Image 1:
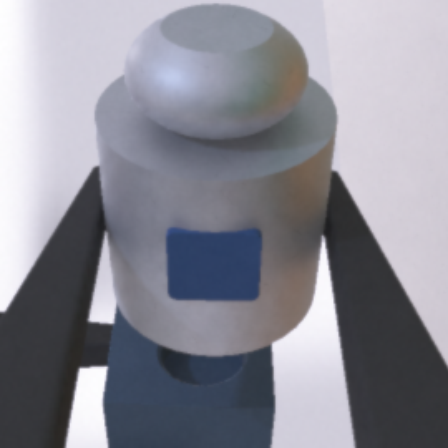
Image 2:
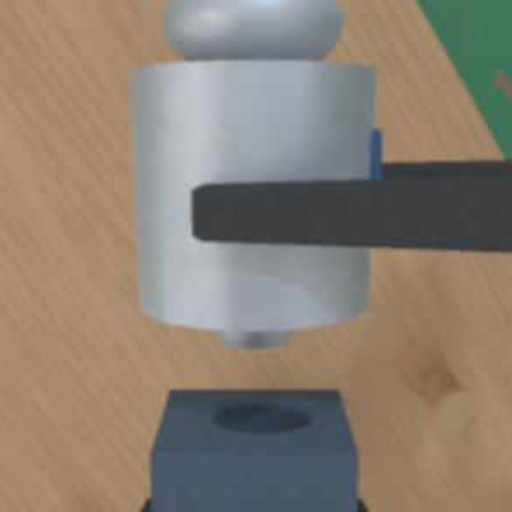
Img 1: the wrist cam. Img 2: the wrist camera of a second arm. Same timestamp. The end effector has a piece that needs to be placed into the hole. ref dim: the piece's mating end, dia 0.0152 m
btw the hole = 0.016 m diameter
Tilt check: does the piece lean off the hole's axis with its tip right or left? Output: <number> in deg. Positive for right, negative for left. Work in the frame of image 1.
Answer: +0.5
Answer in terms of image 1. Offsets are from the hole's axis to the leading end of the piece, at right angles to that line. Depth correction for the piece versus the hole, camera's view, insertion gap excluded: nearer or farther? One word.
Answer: nearer
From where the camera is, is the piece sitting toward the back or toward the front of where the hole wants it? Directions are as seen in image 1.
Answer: back
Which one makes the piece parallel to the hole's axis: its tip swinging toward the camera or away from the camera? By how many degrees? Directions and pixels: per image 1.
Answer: Away, 0.4°
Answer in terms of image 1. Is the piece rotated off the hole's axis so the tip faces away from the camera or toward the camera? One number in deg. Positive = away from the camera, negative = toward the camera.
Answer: -0.4
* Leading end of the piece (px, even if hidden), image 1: [214, 304]
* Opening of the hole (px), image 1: [202, 351]
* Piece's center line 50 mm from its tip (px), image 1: [216, 70]
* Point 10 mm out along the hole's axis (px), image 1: [202, 317]
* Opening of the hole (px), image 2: [262, 414]
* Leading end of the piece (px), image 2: [254, 339]
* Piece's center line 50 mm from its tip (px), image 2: [252, 24]
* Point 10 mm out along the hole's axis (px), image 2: [263, 355]
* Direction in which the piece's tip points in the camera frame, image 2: [0.01, 0.98, 0.20]
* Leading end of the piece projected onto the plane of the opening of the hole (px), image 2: [254, 410]
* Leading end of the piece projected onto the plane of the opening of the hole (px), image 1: [213, 347]
